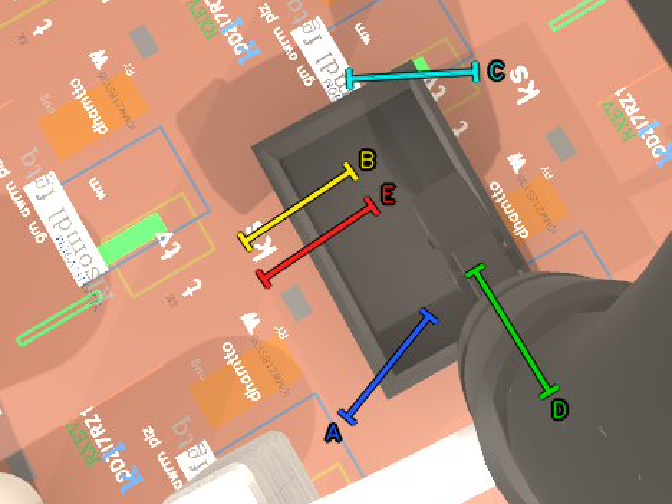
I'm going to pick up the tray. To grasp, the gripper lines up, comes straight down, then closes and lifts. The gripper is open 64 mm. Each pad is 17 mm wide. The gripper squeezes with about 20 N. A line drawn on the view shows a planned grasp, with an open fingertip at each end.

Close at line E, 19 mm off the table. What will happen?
It's held firmly, and lifts cleanly.
